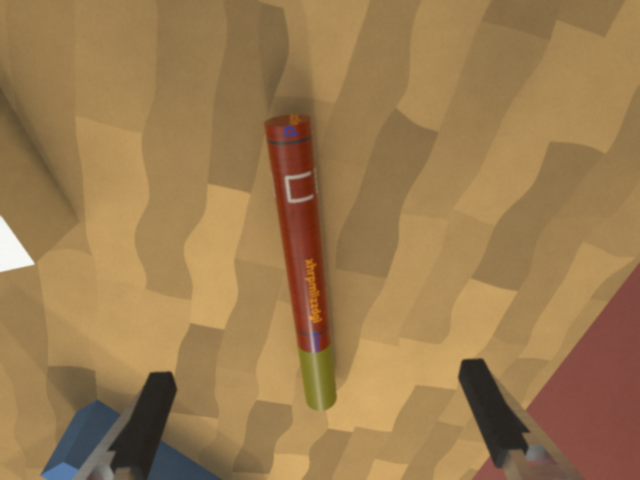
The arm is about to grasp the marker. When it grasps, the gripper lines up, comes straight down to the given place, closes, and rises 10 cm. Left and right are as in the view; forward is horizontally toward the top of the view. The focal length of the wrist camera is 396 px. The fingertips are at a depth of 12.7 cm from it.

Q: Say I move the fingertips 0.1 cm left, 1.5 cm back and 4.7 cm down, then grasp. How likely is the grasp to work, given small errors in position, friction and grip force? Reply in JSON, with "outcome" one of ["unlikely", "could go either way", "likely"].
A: {"outcome": "could go either way"}

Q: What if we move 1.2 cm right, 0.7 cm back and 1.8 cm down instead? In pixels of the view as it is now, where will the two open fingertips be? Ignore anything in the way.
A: (226, 353) and (471, 343)

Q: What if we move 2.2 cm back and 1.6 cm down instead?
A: (197, 386) and (434, 376)

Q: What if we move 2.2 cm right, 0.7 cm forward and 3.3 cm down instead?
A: (253, 297) and (488, 288)

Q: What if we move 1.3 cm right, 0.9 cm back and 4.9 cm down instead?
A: (241, 303) and (447, 295)

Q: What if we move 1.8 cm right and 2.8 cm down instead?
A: (244, 320) and (481, 310)

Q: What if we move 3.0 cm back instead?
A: (190, 437) and (444, 426)
